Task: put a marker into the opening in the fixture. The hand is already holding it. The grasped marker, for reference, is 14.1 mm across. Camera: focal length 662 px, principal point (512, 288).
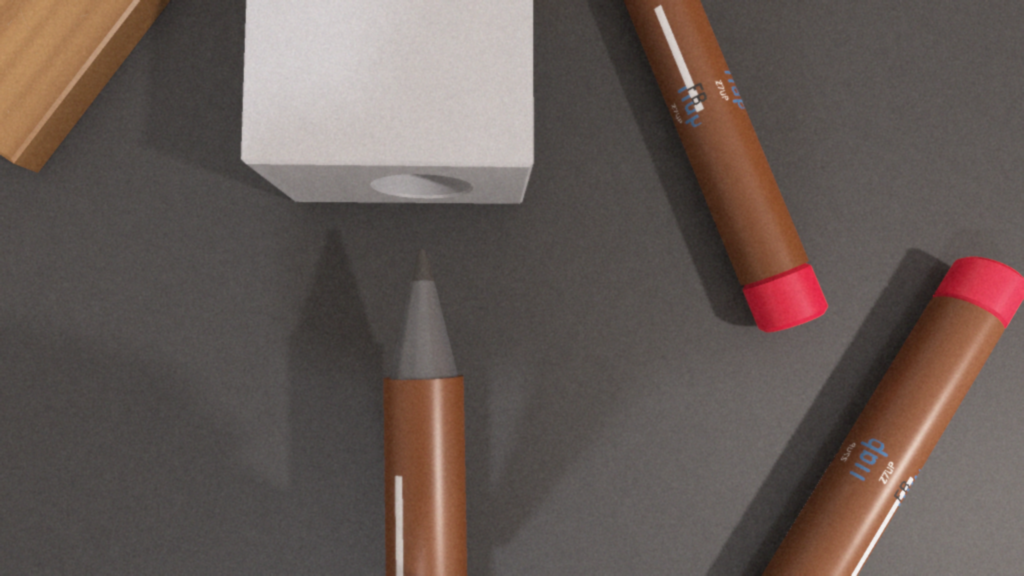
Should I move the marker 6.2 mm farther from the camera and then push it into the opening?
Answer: Yes. It's already straight, so go ahead.
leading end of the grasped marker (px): (421, 250)
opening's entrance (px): (422, 187)
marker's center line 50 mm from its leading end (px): (426, 533)
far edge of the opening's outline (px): (422, 197)
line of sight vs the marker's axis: 83°
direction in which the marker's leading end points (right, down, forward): [-0.02, -1.00, 0.06]
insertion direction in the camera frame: [0.00, -1.00, 0.08]
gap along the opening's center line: 13.0 mm
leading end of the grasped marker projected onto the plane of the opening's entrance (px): (422, 179)
